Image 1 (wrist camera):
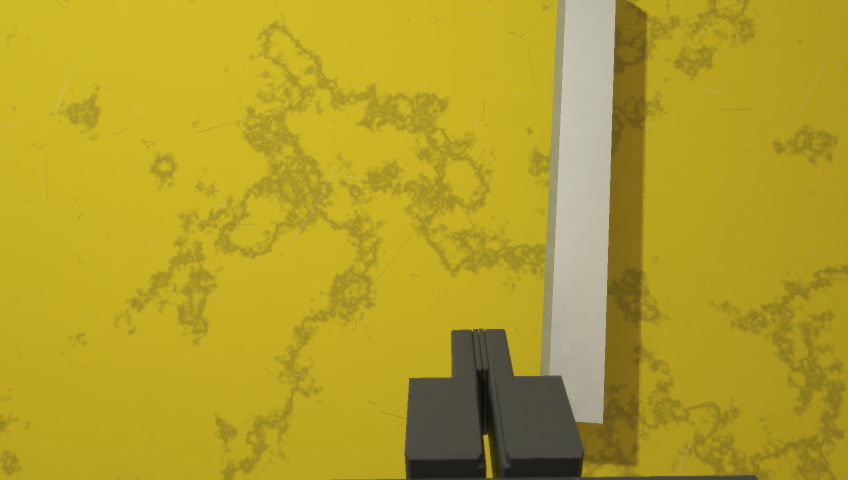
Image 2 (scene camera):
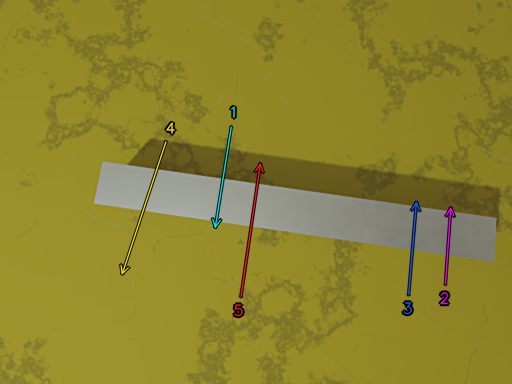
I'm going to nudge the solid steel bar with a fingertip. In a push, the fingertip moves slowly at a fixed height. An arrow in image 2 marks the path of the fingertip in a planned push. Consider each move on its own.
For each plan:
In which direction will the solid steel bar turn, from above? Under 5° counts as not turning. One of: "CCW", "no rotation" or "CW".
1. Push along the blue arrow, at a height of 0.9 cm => CCW
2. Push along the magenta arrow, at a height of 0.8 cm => CCW
